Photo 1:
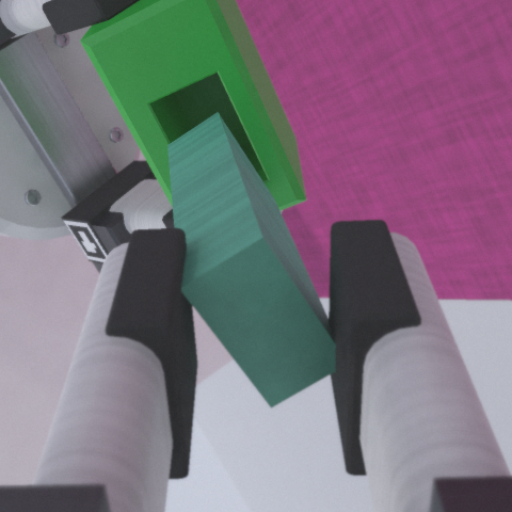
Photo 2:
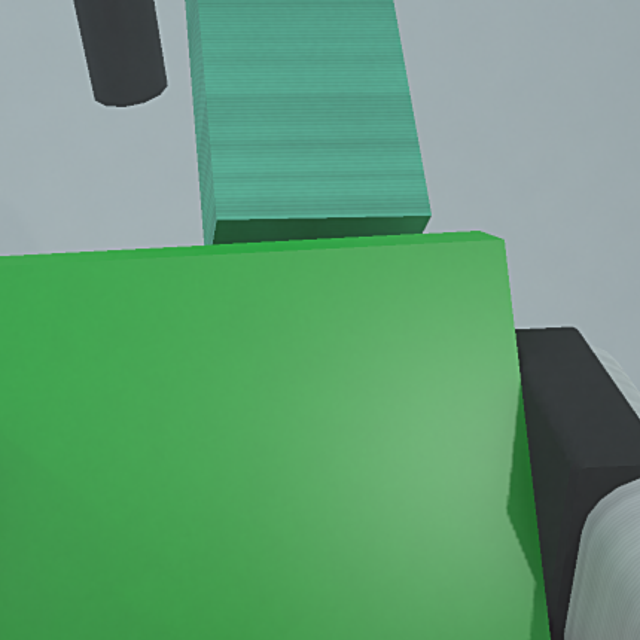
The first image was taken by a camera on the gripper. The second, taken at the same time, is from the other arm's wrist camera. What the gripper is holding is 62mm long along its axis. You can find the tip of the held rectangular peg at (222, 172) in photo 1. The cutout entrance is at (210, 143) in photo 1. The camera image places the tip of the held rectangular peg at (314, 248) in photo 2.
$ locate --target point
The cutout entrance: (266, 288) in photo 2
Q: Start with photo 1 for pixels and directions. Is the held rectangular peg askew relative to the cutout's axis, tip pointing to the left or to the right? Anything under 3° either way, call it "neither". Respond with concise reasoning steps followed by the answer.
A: Tip at (222, 172)
50 mm back along its center line: (254, 283)
If it were straight, that would be at (214, 312)
The difference has a component of 37.3 px to the right
At about 6.99 px/mm, that's 37.3 / 6.99 = 5.3 mm
Its rear end leans asin(5.3 / 50) = 6° that way, so its tip points to the left
Answer: Left
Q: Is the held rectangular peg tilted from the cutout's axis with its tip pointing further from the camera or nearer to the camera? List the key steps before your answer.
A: If it were straight, the held rectangular peg would be seen about 24° from end-on
It's seen about 19° from end-on
Its rear end leans 24 - 19 = 5° nearer to the camera, so its tip points further from the camera
Answer: Further
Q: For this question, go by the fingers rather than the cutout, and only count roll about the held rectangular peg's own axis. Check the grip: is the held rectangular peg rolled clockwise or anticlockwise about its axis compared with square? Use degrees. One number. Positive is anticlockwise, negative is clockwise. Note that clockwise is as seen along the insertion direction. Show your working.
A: Across its tip, its midline runs from (197, 188) to (247, 156)
Square in the fingers, that would run from (193, 175) to (251, 170)
So it's rolled about 29° anticlockwise
Answer: 29
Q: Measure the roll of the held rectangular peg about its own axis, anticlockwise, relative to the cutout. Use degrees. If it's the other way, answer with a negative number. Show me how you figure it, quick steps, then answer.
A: Across its tip, its midline runs from (197, 188) to (247, 156)
Matched to the cutout, that would run from (195, 185) to (248, 160)
So it's rolled about 7° anticlockwise
Answer: 7
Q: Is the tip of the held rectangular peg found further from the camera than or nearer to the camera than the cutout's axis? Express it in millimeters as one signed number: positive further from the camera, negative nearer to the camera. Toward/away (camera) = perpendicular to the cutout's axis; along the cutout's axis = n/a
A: 4.5
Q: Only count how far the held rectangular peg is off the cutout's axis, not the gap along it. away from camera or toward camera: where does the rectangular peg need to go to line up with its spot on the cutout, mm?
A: toward camera, 4.5 mm
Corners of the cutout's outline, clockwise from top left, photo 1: (149, 104), (217, 72), (267, 180), (203, 206)
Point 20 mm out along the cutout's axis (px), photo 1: (206, 183)
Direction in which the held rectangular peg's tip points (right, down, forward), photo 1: [-0.08, -0.43, 0.90]
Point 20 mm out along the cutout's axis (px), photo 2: (256, 115)
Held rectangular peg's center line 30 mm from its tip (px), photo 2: (286, 26)
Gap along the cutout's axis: 4.3 mm
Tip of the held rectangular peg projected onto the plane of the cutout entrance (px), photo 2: (316, 286)
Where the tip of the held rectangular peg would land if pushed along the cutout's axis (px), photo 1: (222, 164)
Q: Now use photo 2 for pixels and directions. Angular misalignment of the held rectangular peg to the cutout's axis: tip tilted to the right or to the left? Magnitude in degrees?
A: Right, 3°
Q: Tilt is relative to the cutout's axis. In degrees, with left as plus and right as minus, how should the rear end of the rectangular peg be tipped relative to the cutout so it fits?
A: -3°
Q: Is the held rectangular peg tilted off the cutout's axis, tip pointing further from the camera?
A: No
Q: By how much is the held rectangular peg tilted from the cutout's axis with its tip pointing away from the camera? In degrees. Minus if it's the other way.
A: -8
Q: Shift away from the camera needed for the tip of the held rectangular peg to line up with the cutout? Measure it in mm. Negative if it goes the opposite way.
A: -0.7
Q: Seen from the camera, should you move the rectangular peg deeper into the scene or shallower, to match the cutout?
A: Shallower
